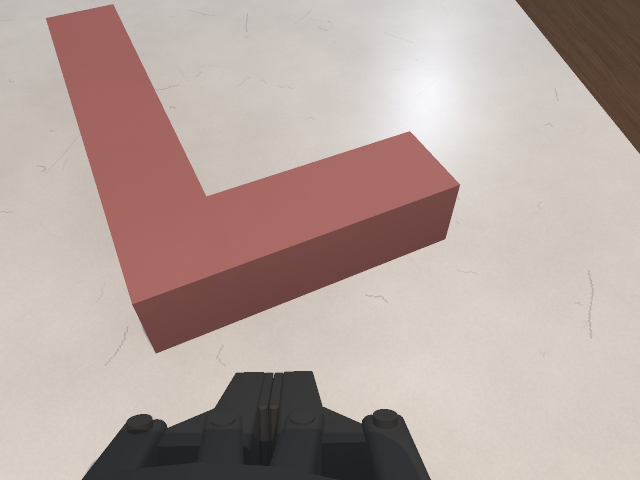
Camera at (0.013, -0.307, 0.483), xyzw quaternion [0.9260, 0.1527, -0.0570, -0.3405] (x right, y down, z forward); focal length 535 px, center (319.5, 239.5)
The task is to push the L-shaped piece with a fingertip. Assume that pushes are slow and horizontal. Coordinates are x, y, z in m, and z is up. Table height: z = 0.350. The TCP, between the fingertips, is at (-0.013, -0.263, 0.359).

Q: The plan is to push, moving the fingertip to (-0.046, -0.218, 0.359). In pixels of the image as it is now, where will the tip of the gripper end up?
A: (229, 246)

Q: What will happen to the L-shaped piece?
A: It slides along with almost no turn.
